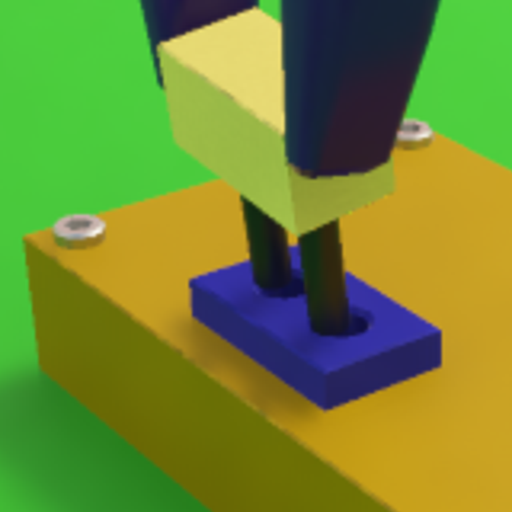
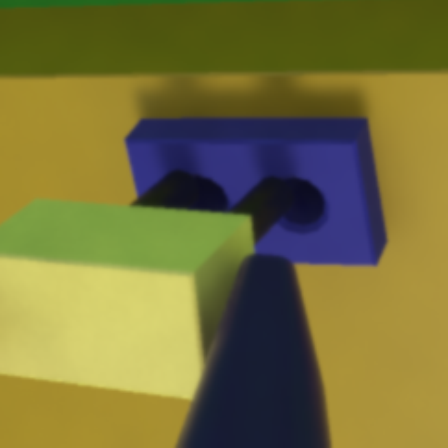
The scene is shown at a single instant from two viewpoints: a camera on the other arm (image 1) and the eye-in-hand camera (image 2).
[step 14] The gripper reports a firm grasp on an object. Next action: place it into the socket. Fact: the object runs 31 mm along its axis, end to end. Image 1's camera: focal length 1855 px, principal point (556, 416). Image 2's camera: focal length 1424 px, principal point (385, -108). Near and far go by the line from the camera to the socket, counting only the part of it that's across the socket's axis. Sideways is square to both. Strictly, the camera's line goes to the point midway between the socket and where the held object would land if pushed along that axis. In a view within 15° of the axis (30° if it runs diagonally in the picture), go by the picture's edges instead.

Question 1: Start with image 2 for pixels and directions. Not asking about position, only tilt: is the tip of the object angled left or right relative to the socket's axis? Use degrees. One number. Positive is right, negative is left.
9
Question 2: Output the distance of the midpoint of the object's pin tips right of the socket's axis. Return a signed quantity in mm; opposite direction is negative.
-2.8
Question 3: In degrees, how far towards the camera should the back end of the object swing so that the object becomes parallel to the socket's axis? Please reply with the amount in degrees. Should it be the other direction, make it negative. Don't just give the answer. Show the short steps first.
If it were straight, the object would be seen about 39° from end-on
It's seen about 36° from end-on
Its back end leans 39 - 36 = 3° towards the camera, so its tip points away from the camera
Answer: -3
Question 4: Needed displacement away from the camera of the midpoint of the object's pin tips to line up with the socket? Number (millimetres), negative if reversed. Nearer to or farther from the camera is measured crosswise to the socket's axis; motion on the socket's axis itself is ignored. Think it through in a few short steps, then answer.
Image 2: tip at (227, 191), socket at (248, 203)
Image 1: tip at (301, 300), socket at (312, 301)
Let g be the gap along the axis, d the offset away from image 2's camera, and s the offset to the right in image 2
s ≈ -2.8 mm
In image 2 it looks 0.1 mm out along the axis: 0.62 g + 0.78 d + 0.01 s = 0.1
In image 1 it looks 0.2 mm out along the axis: 0.88 g - 0.03 d + 0.47 s = 0.2
Solving: g = 1.7 mm, d = -1.2 mm
Answer: 1.2
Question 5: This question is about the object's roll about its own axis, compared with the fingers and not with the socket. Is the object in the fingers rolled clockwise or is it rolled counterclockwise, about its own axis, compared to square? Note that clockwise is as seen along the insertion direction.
Counterclockwise
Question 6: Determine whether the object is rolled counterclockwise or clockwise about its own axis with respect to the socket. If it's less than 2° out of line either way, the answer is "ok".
ok
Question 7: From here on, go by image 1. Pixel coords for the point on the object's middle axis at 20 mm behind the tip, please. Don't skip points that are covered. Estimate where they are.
(281, 156)
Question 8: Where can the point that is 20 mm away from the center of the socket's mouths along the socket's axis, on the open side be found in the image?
(306, 147)
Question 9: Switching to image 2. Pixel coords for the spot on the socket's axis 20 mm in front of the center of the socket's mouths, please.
(184, 308)
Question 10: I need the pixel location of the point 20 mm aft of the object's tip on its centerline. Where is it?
(141, 271)
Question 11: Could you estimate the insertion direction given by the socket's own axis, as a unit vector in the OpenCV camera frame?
[0.25, -0.35, 0.90]
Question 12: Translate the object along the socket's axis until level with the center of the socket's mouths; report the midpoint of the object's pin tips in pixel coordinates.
(232, 184)
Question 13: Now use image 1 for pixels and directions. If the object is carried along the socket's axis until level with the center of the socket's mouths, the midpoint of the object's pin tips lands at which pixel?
(301, 313)
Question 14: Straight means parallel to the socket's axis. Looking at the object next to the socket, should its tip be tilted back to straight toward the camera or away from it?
Its tip should be tilted back toward the camera.
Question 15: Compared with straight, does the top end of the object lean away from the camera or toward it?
toward
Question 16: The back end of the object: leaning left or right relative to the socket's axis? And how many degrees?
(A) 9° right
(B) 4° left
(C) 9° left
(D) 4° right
B
